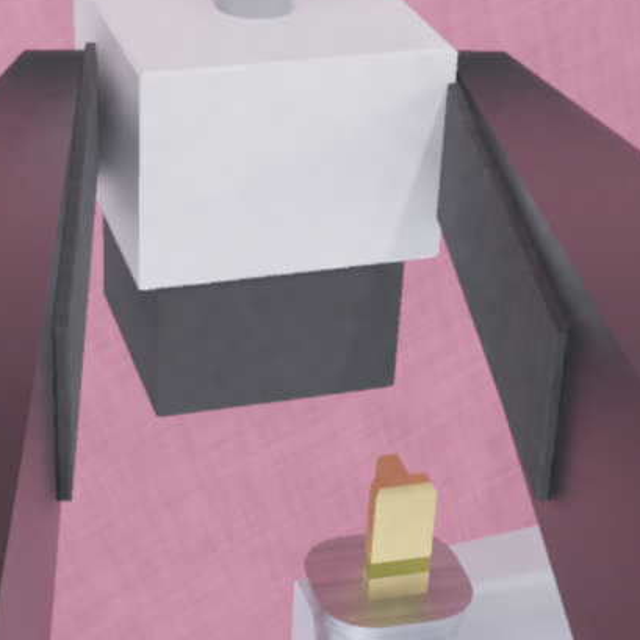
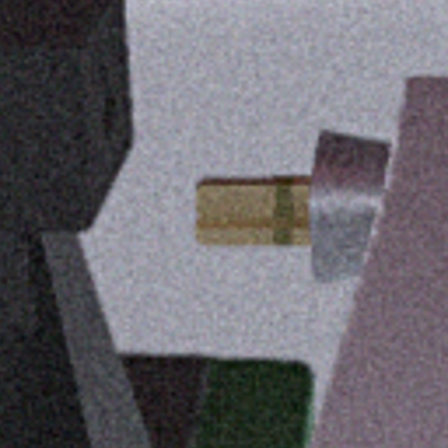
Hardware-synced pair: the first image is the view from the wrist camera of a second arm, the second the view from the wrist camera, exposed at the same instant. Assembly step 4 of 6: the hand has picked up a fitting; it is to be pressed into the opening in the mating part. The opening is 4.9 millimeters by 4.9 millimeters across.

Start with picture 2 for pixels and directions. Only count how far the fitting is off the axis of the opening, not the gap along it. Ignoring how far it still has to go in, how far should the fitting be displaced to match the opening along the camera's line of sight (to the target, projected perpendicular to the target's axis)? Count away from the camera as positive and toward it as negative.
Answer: +7.2 mm
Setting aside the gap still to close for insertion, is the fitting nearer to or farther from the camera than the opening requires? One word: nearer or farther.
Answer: nearer
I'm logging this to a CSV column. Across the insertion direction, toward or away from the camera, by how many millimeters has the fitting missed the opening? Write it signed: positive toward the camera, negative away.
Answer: 7.2
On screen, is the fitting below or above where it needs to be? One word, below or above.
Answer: below
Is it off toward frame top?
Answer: No
